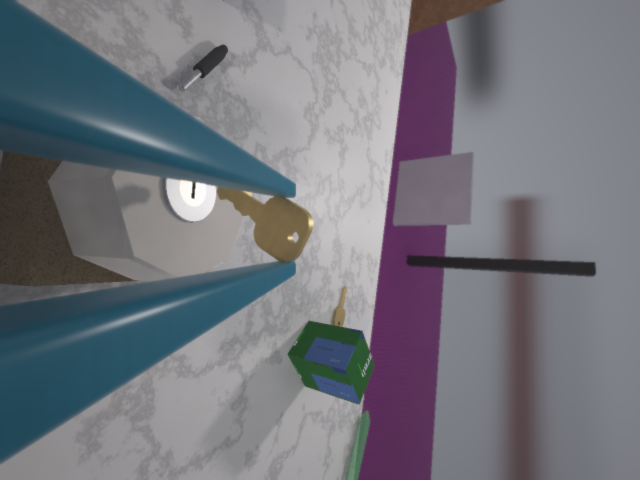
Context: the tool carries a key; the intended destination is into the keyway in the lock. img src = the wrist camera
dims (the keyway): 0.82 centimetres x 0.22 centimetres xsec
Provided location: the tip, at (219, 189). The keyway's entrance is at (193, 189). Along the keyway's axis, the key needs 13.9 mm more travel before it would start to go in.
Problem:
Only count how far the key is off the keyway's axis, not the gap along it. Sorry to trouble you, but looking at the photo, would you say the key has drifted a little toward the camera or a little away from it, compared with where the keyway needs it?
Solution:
toward
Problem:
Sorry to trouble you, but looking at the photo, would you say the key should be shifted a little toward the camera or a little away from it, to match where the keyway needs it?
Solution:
away
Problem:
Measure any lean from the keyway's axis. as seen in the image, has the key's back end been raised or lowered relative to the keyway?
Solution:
it's been lowered.
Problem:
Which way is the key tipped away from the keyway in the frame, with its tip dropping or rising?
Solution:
rising
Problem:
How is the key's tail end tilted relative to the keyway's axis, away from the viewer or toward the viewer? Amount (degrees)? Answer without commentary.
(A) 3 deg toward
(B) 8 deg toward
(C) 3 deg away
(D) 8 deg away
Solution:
B
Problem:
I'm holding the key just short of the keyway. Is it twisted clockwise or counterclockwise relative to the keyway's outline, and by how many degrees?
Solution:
Counterclockwise, 6 degrees.
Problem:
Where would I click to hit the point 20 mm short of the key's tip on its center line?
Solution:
(255, 212)
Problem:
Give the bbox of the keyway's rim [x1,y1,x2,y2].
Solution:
[190, 178, 196, 199]
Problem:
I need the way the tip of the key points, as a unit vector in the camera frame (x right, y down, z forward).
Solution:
[-0.79, -0.48, 0.38]
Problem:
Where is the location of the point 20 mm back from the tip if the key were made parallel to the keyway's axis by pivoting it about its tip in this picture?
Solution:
(263, 187)
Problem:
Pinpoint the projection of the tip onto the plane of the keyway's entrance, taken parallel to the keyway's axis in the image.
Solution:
(192, 190)
